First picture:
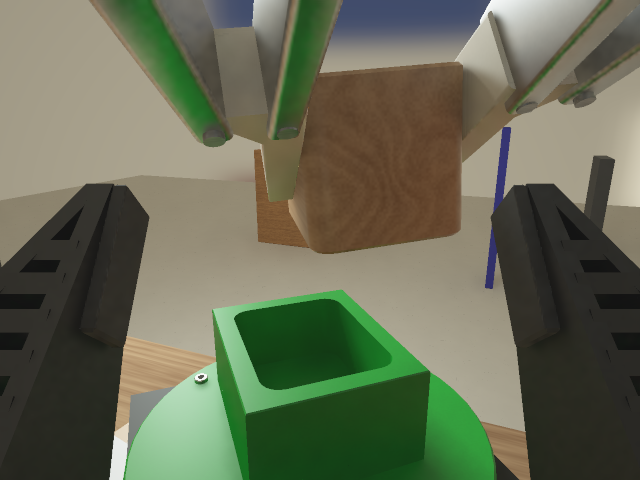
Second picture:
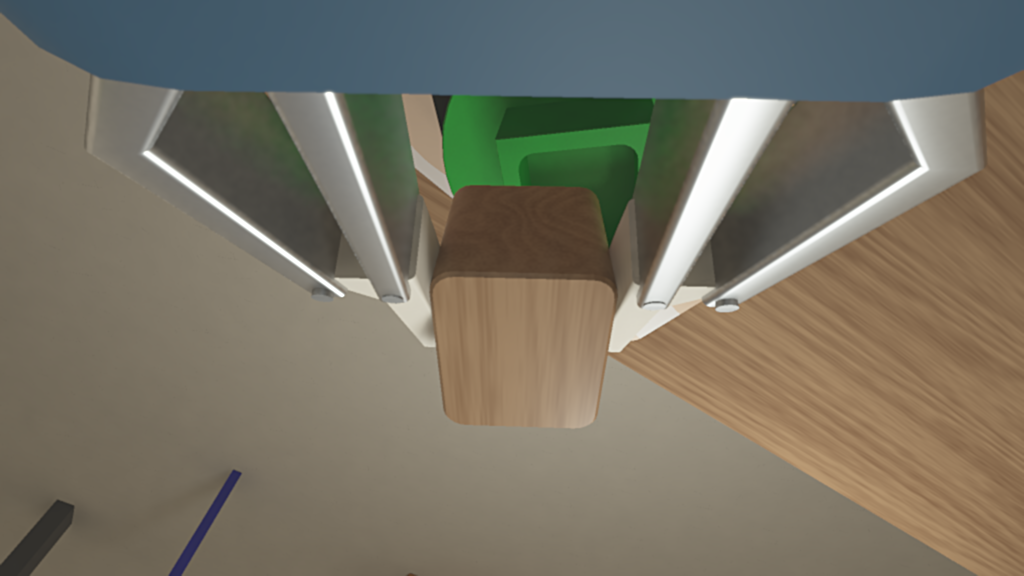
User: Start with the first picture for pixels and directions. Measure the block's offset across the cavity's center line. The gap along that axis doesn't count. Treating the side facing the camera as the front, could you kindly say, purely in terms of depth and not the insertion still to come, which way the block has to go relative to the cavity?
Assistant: Toward the back
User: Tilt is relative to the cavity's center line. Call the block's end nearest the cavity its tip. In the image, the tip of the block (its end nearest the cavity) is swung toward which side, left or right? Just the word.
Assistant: right
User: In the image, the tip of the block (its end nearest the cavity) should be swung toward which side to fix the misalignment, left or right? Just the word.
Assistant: left
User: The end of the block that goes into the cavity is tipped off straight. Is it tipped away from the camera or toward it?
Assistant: away
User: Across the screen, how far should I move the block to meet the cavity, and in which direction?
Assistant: 20.1 mm to the left
